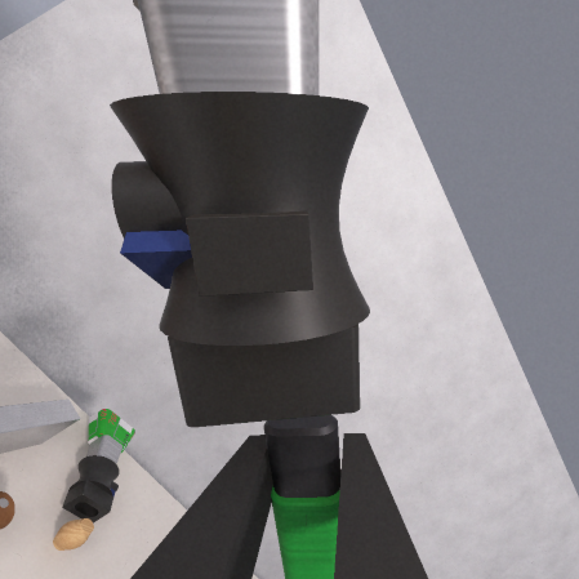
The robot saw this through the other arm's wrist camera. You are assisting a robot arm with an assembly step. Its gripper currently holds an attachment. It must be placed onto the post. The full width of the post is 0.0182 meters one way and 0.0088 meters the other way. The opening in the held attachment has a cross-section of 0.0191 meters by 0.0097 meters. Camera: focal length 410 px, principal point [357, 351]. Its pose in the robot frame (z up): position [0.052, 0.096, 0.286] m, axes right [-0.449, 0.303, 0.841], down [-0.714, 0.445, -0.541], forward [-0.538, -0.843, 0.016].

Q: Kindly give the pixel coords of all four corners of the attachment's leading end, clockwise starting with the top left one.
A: [207, 376], [347, 365], [361, 413], [184, 429]

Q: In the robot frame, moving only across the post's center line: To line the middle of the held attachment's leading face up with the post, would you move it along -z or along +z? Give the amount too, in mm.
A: 5 mm +z

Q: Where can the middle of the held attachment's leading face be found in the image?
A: [277, 392]

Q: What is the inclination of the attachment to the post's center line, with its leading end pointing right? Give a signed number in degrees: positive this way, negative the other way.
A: -1

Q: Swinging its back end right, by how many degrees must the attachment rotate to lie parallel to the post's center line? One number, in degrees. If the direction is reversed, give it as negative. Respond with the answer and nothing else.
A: -1

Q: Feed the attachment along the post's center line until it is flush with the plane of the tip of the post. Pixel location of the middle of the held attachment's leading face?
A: [288, 470]

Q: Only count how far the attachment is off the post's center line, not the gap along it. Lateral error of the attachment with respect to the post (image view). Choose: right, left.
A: Left

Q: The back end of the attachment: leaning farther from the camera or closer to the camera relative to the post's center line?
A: farther

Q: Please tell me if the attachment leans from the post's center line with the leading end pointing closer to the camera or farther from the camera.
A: closer

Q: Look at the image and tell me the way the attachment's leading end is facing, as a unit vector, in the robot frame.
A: [-0.88, 0.08, -0.47]

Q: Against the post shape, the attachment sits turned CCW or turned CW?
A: CCW

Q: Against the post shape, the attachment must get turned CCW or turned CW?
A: CW

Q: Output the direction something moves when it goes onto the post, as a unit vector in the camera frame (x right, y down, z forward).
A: [0.03, 0.88, 0.47]

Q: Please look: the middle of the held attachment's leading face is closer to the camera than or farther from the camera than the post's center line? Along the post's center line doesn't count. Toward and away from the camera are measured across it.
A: closer

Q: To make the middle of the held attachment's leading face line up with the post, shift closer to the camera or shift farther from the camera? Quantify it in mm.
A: 16 mm farther

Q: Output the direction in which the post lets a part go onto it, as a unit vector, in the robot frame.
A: [-0.89, 0.00, -0.45]

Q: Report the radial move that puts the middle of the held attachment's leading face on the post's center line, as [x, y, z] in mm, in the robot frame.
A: [-2.5, -15.9, 5.0]

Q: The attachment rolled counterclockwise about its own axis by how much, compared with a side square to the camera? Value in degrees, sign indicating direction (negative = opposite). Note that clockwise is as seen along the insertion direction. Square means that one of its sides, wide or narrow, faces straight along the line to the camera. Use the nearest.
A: -5

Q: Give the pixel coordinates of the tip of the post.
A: [300, 420]

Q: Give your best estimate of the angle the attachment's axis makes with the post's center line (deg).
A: 5
